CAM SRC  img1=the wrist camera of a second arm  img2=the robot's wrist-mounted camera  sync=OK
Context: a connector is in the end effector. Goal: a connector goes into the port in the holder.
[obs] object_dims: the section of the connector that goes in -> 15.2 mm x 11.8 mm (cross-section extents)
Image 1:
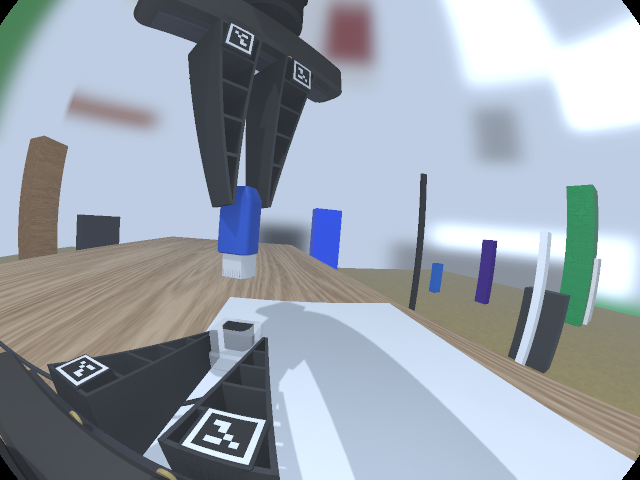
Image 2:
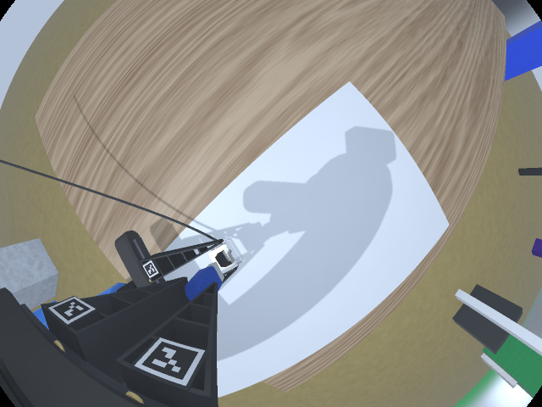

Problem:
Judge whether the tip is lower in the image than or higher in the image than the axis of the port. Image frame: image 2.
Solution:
lower
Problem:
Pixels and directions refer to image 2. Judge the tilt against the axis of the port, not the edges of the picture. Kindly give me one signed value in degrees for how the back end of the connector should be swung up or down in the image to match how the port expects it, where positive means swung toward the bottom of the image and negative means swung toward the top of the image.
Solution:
-2.7°
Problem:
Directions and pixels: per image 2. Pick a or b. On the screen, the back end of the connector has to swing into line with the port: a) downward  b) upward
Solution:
b
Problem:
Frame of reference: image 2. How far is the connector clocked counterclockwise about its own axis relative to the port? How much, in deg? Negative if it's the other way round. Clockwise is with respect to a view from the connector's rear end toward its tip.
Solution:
-7.5
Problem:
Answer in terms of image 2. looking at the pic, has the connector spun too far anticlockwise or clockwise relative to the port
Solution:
clockwise
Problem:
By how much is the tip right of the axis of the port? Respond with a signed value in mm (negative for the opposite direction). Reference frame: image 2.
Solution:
0.0
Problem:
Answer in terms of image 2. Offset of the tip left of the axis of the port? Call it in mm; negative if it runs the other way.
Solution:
0.0
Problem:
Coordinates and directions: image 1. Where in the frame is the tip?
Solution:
[237, 275]
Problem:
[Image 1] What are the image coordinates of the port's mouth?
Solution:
[236, 326]
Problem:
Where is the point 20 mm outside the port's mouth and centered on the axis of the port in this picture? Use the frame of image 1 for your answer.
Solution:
[235, 290]
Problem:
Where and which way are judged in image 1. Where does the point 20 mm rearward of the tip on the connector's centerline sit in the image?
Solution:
[238, 236]
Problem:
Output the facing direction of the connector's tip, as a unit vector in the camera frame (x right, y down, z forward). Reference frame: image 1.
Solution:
[-0.08, 1.00, 0.04]
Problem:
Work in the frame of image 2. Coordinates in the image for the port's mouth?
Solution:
[222, 259]
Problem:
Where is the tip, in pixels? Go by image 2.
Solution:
[214, 271]
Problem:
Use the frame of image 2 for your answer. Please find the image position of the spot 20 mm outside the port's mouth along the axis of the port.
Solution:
[217, 266]
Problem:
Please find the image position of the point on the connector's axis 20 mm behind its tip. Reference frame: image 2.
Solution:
[206, 282]
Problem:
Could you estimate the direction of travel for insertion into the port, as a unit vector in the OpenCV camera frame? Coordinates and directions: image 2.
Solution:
[0.03, -0.03, 1.00]
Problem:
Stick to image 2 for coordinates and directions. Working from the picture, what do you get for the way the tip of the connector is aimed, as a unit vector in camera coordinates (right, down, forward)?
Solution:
[0.02, -0.08, 1.00]
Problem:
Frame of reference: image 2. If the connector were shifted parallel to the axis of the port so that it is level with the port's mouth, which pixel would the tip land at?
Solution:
[223, 261]
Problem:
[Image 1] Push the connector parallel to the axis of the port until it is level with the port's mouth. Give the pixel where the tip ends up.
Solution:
[238, 327]
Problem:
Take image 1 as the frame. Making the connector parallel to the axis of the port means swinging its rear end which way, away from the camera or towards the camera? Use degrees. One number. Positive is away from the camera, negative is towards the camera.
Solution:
1.8
